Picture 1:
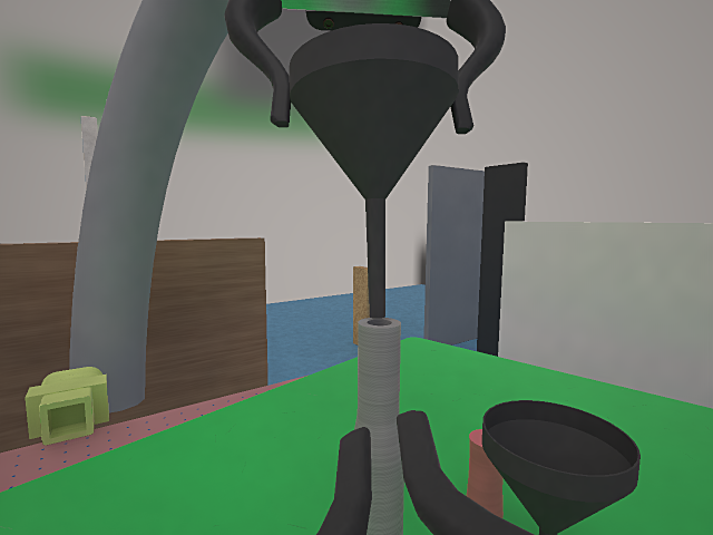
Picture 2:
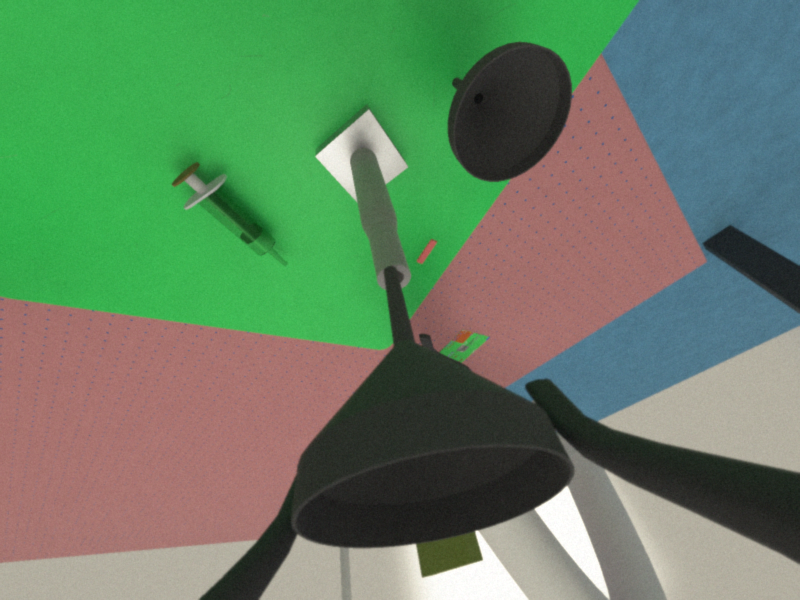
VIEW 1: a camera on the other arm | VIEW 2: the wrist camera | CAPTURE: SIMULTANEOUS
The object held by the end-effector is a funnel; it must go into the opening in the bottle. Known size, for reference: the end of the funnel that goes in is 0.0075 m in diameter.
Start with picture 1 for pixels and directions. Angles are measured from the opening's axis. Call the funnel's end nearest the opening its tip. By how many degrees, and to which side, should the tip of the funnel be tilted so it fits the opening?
2° to the left
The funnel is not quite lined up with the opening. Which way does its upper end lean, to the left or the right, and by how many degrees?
To the left, 2°
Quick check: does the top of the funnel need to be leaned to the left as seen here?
No.
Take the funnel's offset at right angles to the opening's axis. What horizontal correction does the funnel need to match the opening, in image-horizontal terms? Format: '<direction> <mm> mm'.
right 1 mm
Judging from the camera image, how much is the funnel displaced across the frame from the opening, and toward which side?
1 mm toward the left
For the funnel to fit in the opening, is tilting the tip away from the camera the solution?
Yes
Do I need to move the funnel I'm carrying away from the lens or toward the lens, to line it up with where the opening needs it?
I need to move it toward the lens.
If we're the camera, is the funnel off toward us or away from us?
away from us
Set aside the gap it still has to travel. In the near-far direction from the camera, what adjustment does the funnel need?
Move it nearer the camera.
